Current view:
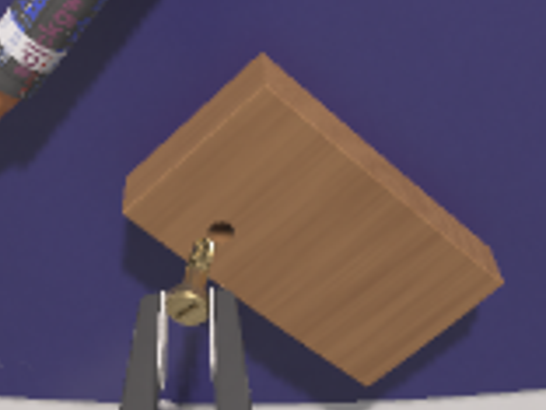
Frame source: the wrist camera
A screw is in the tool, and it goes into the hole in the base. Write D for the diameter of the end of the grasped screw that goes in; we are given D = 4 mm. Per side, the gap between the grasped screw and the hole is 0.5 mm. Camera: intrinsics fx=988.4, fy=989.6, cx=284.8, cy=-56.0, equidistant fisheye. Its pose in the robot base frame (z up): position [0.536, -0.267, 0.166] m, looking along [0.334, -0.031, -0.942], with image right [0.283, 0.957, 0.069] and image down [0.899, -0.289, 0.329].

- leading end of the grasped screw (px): [204, 245]
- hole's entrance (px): [221, 232]
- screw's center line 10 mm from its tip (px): [194, 280]
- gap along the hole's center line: 7.4 mm
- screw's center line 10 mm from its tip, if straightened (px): [204, 279]
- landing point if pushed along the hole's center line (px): [204, 222]
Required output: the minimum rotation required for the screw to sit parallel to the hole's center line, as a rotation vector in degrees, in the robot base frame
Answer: [-10, 1, 0]
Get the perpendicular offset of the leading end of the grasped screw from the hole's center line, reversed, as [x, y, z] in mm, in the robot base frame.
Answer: [3.2, 2.3, 0.0]
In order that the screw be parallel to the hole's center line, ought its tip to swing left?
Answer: yes
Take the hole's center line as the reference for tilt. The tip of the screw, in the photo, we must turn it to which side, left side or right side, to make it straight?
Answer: left
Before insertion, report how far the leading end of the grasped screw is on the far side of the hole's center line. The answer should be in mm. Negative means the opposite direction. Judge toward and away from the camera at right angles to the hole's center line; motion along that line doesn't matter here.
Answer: -2.4
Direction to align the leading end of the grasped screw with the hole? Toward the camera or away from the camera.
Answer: away
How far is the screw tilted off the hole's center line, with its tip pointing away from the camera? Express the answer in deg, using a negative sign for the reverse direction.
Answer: -2
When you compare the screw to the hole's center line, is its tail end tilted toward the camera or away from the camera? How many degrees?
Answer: away, 2°
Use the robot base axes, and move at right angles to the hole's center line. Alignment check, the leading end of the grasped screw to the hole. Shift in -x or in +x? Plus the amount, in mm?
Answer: +x, 3.2 mm
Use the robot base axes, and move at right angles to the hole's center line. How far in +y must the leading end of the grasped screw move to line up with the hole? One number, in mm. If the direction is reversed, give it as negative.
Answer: 2.3
